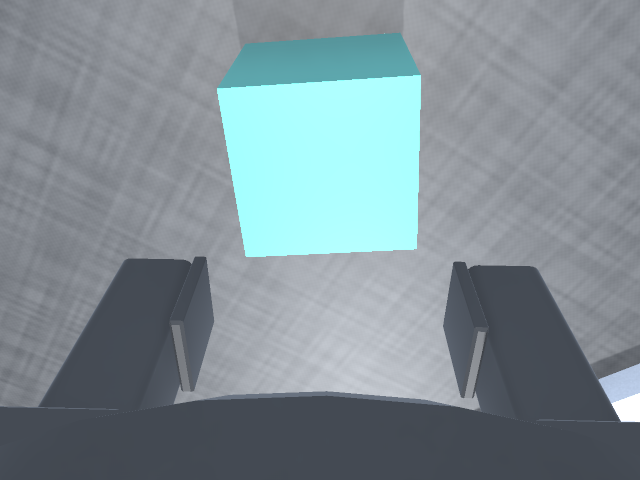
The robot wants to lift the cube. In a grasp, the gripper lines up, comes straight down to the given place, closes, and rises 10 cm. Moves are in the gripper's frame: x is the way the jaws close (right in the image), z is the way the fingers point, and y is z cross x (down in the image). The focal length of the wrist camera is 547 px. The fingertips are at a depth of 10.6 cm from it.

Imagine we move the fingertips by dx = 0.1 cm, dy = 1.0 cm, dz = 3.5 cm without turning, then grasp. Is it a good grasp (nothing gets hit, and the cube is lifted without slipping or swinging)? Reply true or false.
false
